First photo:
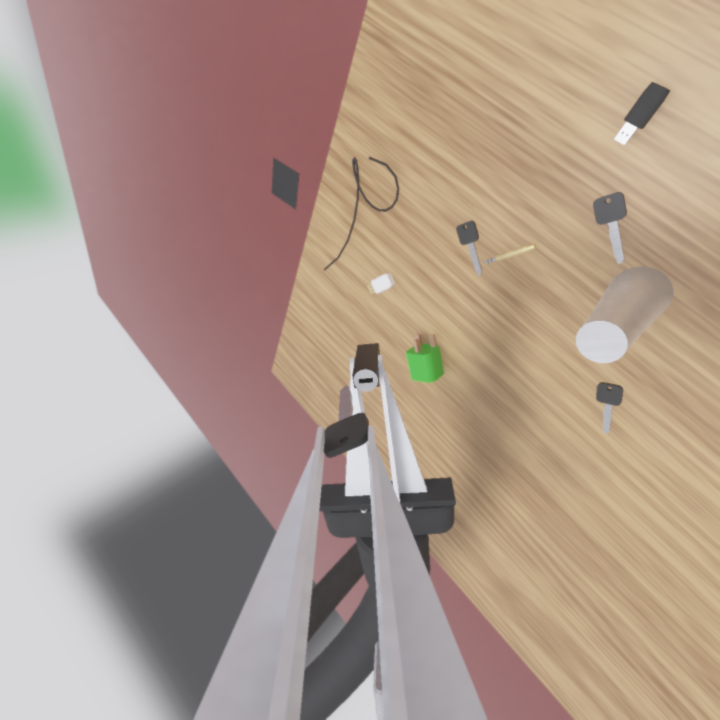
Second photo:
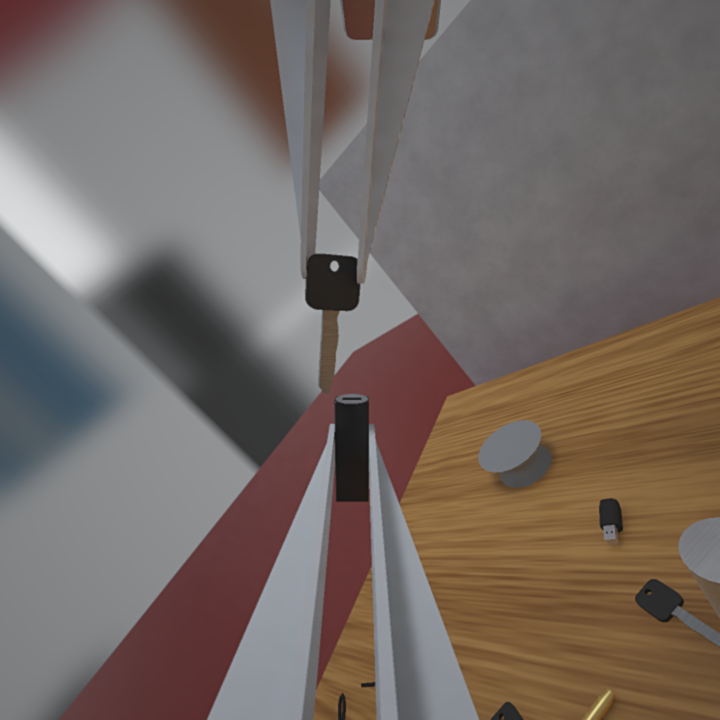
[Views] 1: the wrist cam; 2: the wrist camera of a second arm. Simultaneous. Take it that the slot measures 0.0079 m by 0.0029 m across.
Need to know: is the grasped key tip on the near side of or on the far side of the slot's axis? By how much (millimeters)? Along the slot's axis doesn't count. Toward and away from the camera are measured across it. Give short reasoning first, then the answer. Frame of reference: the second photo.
The second photo: tip at [326, 393], slot at [351, 398]
The first photo: tip at [347, 387], slot at [365, 380]
Let g be the gap along the axis, d the offset away from the second photo's camera, and s the offset to the right in the second photo
s ≈ -10.3 mm
In the second photo it looks 2.4 mm out along the axis: 0.96 g + 0.3 d + 0.01 s = 2.4
In the first photo it looks 4.6 mm out along the axis: 0.44 g - 0.87 d - 0.23 s = 4.6
Solving: g = 2.9 mm, d = -1.1 mm
=> Near side, 1.1 mm

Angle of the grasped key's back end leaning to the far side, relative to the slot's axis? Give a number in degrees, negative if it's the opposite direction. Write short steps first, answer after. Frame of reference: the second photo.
If it were straight, the grasped key would be seen about 74° from end-on
It's seen about 72° from end-on
Its back end leans 74 - 72 = 2° to the near side, so its tip points to the far side
=> -2

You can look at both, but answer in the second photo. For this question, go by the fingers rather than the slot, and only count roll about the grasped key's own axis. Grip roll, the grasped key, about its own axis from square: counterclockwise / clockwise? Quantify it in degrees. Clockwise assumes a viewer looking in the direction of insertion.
Counterclockwise, 25 deg

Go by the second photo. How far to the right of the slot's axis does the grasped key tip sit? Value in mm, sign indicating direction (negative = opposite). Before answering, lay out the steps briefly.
Tip at [326, 393], slot at [351, 398]
Gap along the axis ≈ 2.9 mm
Pushed straight in, it lands at [326, 399]
Its miss has a component of 25.1 px left
Scale that way ≈ 2.43 px/mm
Offset = 25.1 / 2.43 = 10.3 mm
=> -10.3

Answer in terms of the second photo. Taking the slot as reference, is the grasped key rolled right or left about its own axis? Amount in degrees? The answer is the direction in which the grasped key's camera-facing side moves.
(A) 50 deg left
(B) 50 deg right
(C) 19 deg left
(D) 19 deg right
D

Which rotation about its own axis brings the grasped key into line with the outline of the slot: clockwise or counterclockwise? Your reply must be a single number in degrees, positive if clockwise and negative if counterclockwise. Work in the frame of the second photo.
19

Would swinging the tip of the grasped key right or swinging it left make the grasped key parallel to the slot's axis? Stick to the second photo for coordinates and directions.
Right

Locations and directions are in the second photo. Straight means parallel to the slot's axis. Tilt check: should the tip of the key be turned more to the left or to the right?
right
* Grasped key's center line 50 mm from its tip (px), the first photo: [345, 441]
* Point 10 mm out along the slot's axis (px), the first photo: [364, 389]
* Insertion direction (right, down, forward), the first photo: [0.06, -0.39, 0.92]
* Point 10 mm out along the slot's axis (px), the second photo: [351, 375]
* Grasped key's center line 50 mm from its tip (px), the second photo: [334, 267]
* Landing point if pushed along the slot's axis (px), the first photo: [347, 384]

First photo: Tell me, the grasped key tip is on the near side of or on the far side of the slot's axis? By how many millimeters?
Far side, 4.1 mm

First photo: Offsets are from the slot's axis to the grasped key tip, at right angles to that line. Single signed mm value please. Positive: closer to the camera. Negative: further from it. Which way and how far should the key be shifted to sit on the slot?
4.1
